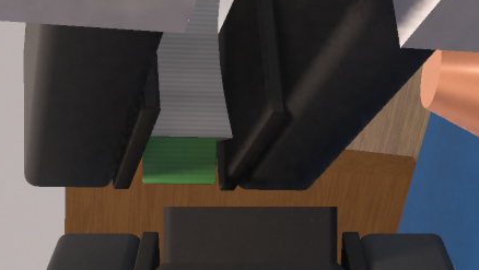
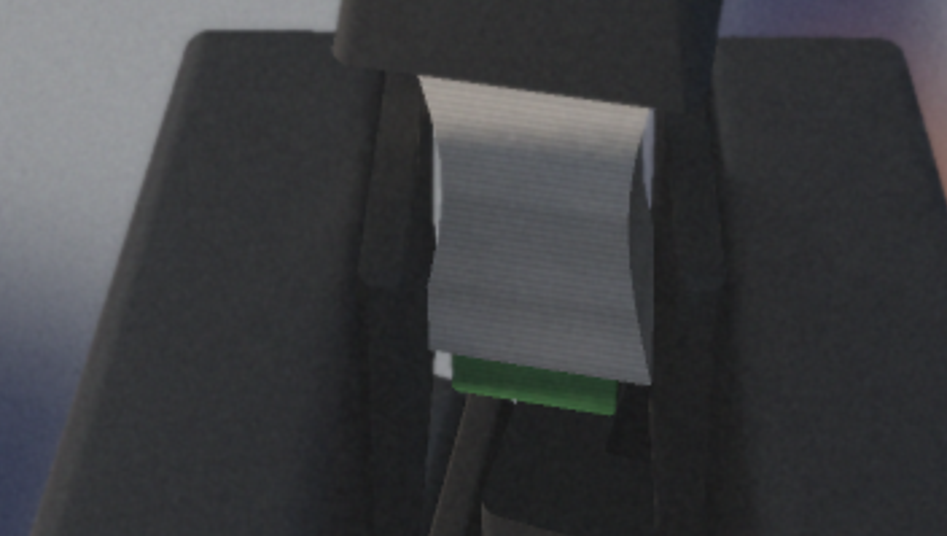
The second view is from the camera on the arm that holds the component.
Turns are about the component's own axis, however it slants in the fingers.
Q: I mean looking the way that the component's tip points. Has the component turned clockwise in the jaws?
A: yes
